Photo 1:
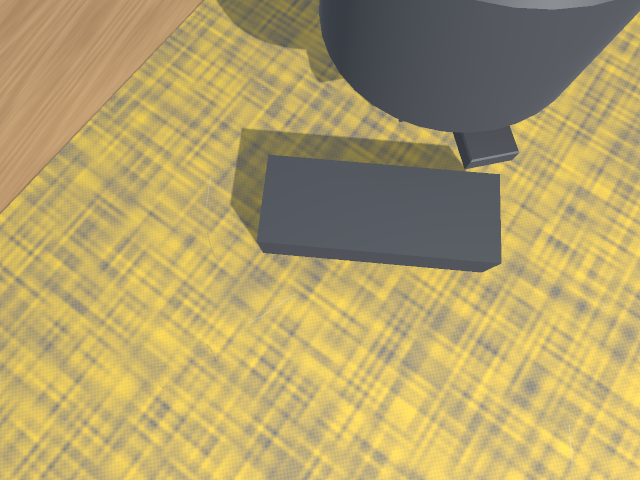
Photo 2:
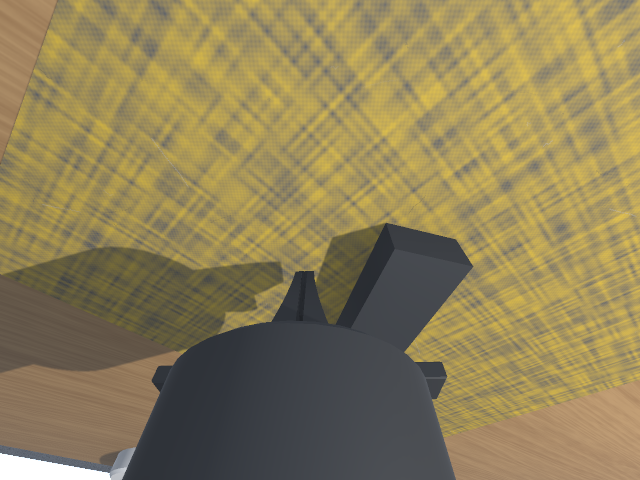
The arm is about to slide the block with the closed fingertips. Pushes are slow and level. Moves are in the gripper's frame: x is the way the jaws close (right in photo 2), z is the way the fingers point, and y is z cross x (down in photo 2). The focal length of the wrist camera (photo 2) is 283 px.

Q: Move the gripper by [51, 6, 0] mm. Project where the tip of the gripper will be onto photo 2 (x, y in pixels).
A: [406, 287]

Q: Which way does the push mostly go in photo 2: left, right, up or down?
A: right

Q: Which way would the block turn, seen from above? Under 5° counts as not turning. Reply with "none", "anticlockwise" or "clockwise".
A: clockwise
